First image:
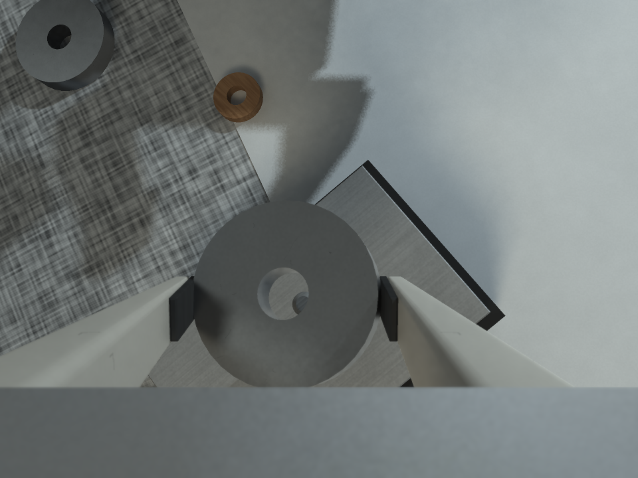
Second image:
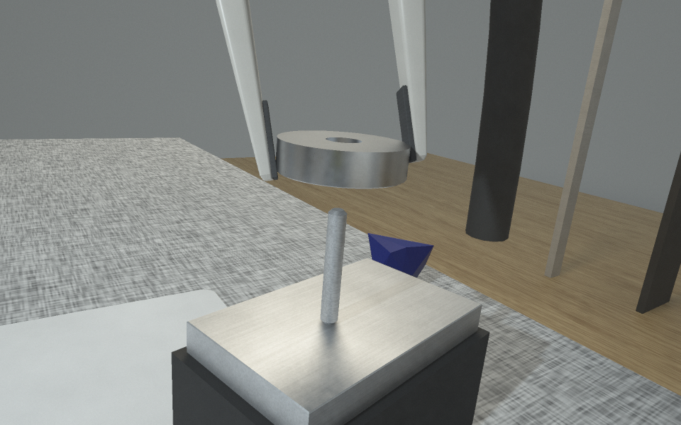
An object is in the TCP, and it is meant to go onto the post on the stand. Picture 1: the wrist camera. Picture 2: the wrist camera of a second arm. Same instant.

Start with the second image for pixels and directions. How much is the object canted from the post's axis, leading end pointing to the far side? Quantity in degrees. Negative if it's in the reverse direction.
0
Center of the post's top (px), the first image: x=303, y=303
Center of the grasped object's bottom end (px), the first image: x=292, y=297
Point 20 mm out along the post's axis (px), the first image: x=287, y=298
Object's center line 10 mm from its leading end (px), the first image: x=284, y=294
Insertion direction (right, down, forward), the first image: [0.18, 0.16, 0.97]
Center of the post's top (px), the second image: x=337, y=209
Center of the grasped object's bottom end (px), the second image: x=341, y=172
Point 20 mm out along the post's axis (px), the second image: x=342, y=155
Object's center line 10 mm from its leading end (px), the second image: x=343, y=144
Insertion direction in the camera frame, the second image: [-0.08, 0.96, 0.28]
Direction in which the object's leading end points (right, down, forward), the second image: [-0.08, 0.96, 0.29]
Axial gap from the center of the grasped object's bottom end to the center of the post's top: 14 mm
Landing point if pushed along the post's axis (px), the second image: x=338, y=210
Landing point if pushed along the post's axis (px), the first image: x=303, y=300
